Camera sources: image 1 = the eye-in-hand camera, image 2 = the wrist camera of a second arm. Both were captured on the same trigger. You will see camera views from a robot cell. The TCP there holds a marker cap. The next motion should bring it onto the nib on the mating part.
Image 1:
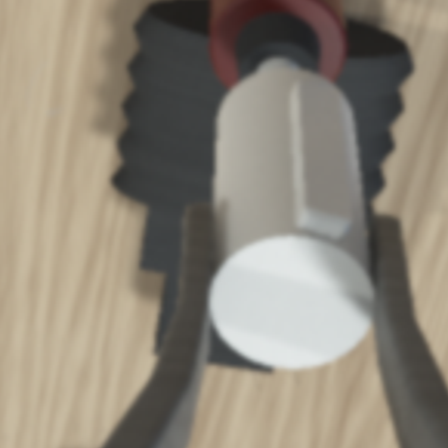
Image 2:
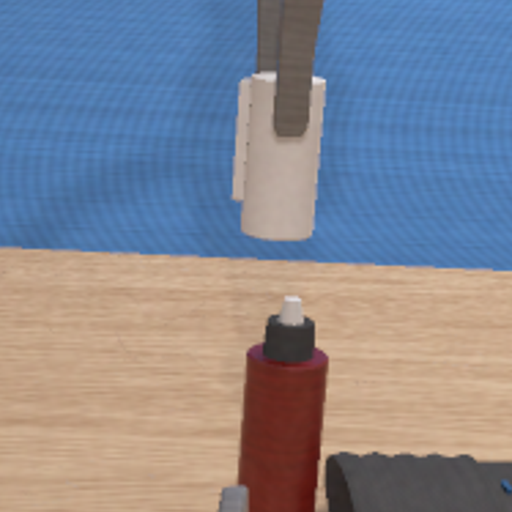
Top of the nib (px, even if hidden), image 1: (279, 97)
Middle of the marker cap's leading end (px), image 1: (285, 125)
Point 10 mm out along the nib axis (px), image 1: (280, 136)
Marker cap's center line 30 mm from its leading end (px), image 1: (290, 276)
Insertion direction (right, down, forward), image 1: [0.08, -0.44, 0.90]
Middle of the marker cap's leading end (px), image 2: (276, 232)
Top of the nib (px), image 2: (292, 298)
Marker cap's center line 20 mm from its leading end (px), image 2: (283, 144)
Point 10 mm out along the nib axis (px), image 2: (296, 256)
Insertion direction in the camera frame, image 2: [-0.07, 0.95, 0.30]
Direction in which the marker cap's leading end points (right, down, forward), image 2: [-0.07, 0.95, 0.30]
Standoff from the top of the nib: 0.0157 m
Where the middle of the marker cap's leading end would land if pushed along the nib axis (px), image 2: (271, 298)
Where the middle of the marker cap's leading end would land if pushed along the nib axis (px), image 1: (282, 63)

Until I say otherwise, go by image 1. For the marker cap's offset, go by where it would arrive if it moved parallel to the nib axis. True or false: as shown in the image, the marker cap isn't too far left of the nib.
True

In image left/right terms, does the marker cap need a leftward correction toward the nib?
Yes

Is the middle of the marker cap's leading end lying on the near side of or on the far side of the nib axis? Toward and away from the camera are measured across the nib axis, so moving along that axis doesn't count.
Near side

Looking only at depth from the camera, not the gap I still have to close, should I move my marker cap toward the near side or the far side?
Toward the far side.
